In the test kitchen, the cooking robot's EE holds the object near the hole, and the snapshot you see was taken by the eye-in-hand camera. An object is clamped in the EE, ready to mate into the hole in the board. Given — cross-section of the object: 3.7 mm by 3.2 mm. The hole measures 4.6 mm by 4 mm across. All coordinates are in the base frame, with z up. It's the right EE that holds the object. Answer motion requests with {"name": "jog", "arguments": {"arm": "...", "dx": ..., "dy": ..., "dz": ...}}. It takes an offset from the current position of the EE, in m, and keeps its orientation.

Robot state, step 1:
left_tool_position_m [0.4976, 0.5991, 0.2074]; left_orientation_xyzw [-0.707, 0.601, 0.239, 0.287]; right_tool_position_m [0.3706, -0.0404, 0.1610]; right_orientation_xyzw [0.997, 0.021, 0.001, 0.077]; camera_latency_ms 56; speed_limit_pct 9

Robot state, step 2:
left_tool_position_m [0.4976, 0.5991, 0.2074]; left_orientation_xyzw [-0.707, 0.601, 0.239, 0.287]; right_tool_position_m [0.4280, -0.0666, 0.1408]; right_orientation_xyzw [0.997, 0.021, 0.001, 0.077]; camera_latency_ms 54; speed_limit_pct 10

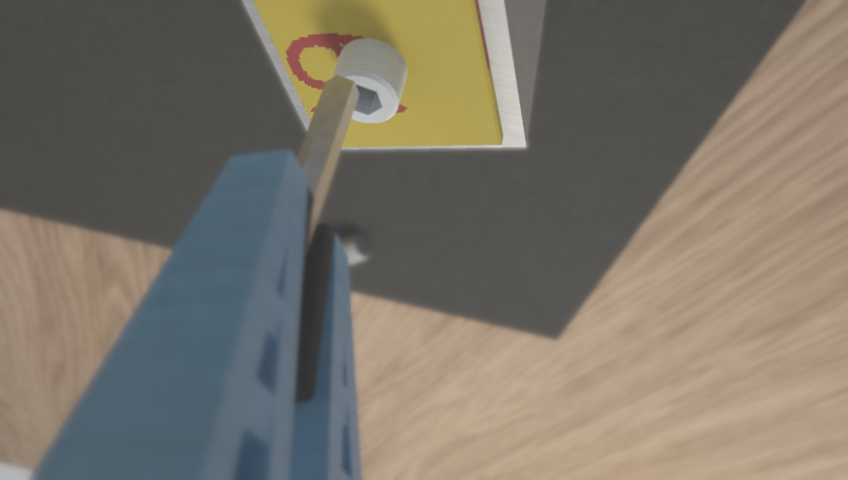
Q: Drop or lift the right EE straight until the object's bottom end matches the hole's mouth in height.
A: {"name": "jog", "arguments": {"arm": "right", "dx": 0.0000, "dy": 0.0000, "dz": -0.0017}}
